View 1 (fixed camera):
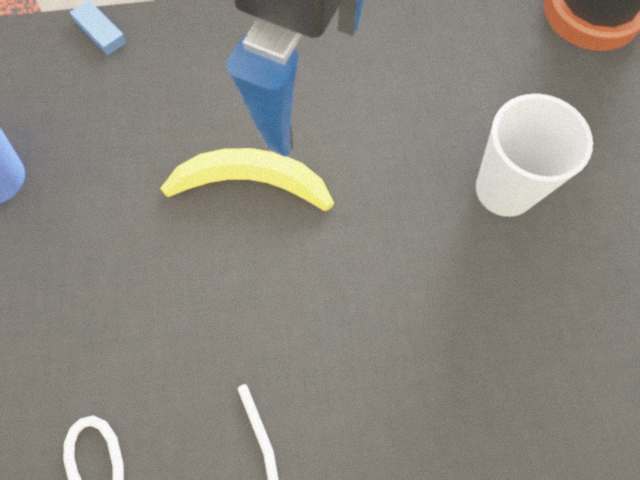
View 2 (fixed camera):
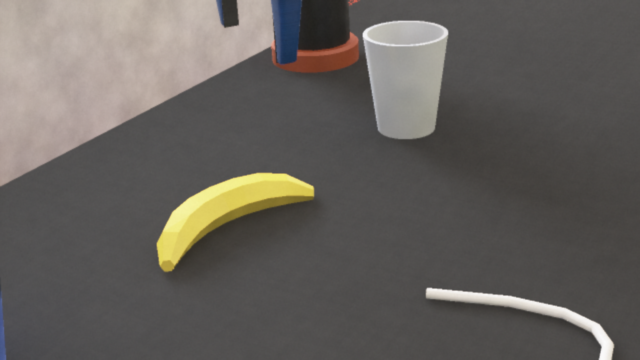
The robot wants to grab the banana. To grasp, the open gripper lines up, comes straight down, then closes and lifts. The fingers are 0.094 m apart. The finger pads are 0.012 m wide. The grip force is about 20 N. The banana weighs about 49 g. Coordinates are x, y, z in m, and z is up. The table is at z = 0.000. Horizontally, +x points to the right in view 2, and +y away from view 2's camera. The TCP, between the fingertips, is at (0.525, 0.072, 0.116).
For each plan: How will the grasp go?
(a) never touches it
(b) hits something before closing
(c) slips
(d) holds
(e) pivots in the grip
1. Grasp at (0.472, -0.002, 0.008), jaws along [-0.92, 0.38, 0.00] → d
